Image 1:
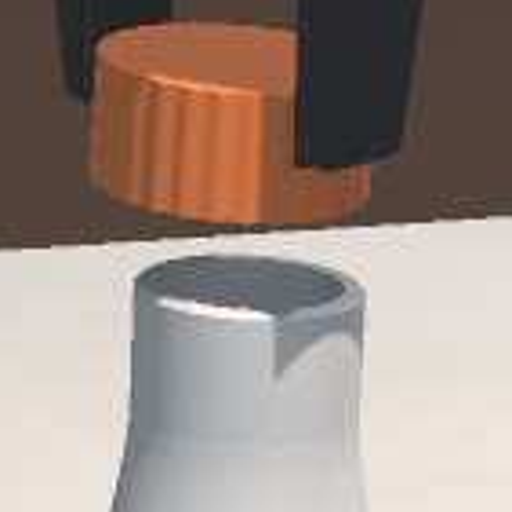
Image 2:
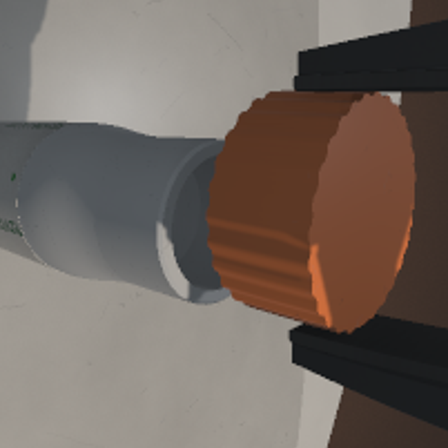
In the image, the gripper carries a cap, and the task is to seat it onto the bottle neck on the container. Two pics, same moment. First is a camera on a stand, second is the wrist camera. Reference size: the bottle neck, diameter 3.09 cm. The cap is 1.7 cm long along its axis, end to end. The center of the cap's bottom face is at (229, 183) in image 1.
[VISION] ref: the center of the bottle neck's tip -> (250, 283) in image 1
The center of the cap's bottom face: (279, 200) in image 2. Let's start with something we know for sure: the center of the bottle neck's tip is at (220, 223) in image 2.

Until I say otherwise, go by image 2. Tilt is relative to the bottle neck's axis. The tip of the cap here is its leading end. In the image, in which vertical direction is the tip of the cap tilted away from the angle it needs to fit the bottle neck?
Up

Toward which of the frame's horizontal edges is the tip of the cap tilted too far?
Toward the top edge
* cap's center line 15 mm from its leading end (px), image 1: (237, 74)
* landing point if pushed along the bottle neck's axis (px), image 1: (225, 274)
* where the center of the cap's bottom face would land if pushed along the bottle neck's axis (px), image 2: (223, 193)

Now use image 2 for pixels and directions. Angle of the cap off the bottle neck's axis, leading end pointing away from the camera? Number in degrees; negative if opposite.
-1
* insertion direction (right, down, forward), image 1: [-0.09, 0.95, 0.31]
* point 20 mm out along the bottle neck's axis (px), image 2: (314, 237)
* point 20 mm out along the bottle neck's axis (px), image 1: (257, 138)
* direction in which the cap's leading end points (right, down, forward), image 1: [-0.12, 0.94, 0.32]
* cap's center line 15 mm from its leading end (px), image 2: (359, 212)

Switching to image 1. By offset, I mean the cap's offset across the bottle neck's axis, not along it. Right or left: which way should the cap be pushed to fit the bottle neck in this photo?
It should be pushed to the right.

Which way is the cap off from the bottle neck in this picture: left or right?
left
